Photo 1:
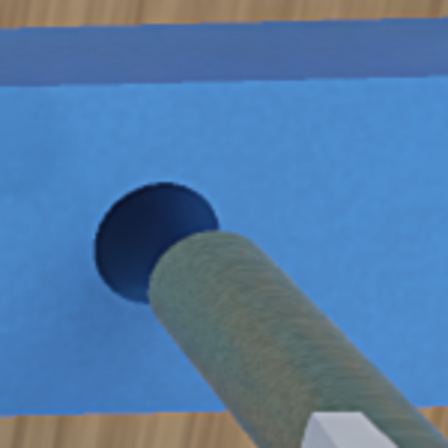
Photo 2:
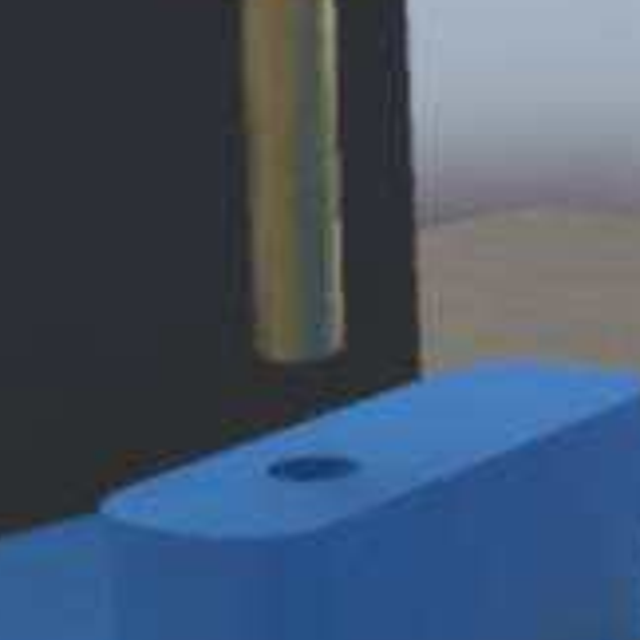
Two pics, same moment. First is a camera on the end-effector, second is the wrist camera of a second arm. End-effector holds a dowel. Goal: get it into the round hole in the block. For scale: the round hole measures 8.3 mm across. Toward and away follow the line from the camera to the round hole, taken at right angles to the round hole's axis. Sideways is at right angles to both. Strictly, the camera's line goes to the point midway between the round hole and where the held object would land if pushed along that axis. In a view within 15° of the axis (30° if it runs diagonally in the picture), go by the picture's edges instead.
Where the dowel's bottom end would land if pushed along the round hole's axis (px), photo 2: [305, 471]
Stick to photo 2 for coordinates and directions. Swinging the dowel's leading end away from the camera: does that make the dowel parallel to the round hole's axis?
No
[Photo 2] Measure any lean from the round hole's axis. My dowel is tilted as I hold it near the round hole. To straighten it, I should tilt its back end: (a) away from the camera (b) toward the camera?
a
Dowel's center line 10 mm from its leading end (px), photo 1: [264, 348]
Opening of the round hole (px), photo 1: [156, 243]
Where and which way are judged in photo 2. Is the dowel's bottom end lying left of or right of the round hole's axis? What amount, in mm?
1 mm left
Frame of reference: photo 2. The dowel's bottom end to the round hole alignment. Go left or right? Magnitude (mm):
1 mm right
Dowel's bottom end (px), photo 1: [210, 286]
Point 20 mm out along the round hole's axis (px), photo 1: [295, 326]
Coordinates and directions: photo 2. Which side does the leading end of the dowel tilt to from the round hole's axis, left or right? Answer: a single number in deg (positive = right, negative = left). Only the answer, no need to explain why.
-1
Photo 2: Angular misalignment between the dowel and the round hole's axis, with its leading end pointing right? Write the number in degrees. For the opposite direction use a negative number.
-1
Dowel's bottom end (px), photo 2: [298, 346]
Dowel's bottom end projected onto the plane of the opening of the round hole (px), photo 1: [140, 244]
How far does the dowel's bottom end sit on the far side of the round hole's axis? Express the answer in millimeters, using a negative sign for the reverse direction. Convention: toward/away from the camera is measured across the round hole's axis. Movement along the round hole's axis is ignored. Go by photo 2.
-1
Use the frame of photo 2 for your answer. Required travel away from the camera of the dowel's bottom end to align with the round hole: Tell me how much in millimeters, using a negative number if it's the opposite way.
1
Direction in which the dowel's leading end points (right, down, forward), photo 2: [0.07, 0.89, 0.45]
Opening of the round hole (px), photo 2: [313, 468]
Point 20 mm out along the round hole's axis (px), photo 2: [301, 236]
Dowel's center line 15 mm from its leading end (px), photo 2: [292, 173]
